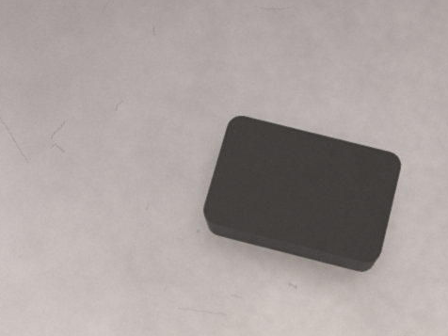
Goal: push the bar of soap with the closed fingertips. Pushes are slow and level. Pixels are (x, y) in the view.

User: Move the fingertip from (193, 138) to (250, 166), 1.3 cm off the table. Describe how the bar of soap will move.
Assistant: It slides along with almost no turn.
